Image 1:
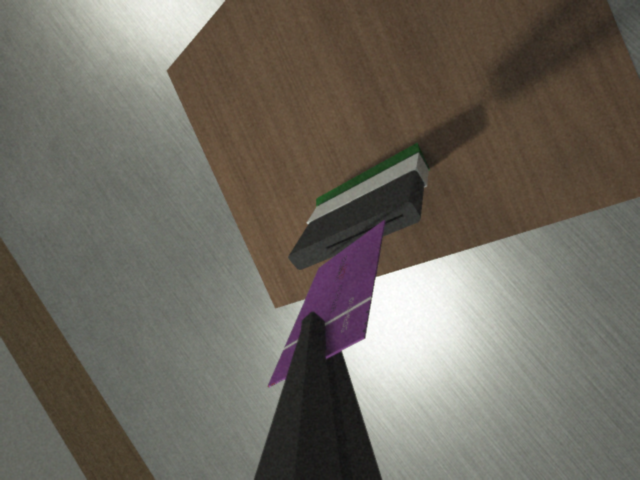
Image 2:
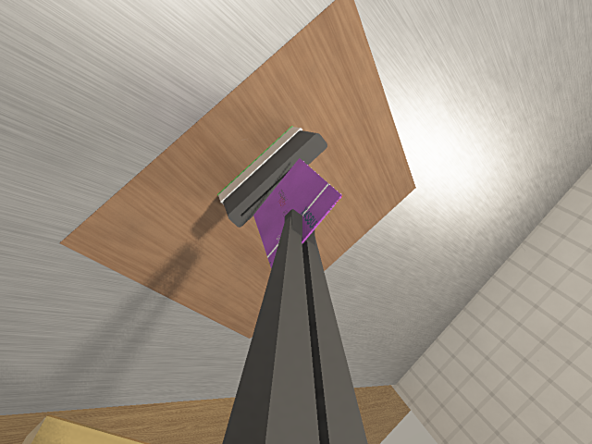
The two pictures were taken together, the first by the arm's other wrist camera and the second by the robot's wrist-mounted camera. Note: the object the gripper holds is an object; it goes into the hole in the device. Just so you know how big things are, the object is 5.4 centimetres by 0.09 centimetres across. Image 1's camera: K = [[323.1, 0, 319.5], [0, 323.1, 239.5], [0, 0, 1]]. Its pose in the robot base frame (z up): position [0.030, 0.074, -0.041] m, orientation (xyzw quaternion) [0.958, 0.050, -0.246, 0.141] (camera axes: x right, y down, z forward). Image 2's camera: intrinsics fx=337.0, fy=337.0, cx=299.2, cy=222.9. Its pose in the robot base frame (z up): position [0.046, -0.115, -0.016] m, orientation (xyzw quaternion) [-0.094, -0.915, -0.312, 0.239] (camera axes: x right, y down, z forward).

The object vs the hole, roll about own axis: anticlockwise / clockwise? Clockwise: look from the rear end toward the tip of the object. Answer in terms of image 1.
anticlockwise

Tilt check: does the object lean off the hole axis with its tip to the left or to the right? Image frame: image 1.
left

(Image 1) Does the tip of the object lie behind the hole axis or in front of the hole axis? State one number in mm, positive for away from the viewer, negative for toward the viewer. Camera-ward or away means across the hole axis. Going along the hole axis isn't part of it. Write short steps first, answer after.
Image 1: tip at x=349, y=245, hole at x=361, y=233
Image 2: tip at x=276, y=187, hole at x=267, y=191
Let g be the gap along the axis, d the offset away from image 1's camera, and s the offset to the right in image 1
s ≈ -4.1 mm
In image 1 it looks 9.4 mm out along the axis: 0.58 g + 0.82 d + 0.01 s = 9.4
In image 2 it looks 2.3 mm out along the axis: 0.3 g - 0.6 d - 0.74 s = 2.3
Solving: g = 8.5 mm, d = 5.5 mm
Answer: 5.5

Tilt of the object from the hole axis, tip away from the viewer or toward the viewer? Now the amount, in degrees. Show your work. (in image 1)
If it were straight, the object would be seen about 38° from end-on
It's seen about 33° from end-on
Its rear end leans 38 - 33 = 5° toward the viewer, so its tip points away from the viewer
Answer: 5° away
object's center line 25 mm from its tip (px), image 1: x=341, y=270
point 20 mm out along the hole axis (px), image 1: x=354, y=252
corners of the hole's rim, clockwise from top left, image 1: x=327, y=247, x=401, y=215, x=402, y=217, x=328, y=248
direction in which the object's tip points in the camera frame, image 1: [0.24, -0.50, 0.83]
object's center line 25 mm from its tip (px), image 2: x=283, y=198
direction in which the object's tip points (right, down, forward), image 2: [-0.24, -0.39, 0.89]
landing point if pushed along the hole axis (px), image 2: x=273, y=185
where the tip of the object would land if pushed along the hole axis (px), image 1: x=352, y=237

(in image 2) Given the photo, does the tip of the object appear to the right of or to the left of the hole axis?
right
